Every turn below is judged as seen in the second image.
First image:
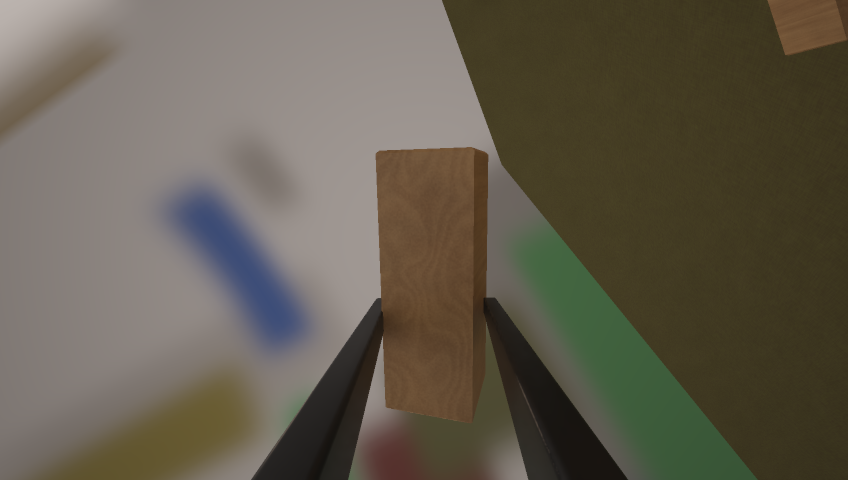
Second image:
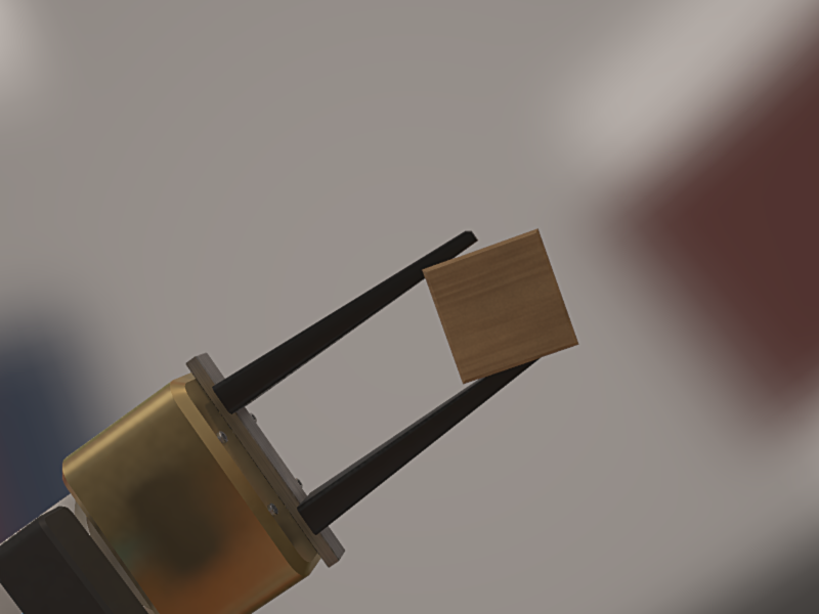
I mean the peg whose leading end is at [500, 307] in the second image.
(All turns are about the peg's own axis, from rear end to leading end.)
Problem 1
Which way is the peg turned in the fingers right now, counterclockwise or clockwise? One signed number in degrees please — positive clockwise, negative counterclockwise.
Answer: 16
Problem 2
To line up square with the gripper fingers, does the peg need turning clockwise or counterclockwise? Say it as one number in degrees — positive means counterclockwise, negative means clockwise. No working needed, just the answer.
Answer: 16
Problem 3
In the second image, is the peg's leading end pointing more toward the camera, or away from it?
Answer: Toward
